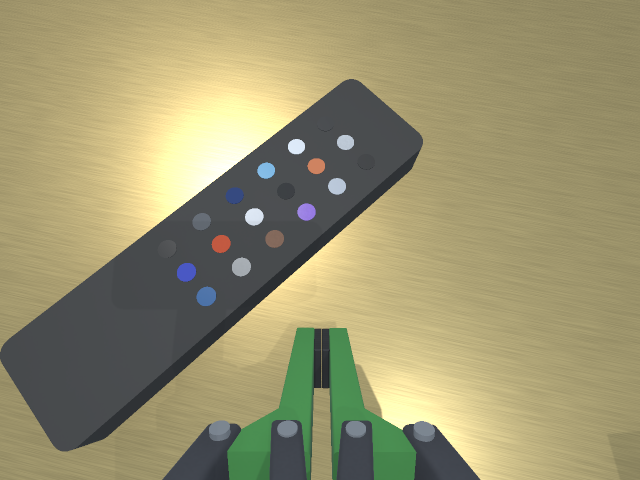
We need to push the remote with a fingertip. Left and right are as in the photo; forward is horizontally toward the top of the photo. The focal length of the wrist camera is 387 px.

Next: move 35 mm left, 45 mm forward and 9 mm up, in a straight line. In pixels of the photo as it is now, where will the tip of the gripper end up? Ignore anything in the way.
(227, 219)

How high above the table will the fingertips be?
21 mm

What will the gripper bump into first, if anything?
The remote

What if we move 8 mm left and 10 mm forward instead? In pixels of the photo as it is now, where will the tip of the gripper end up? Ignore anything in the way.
(299, 318)
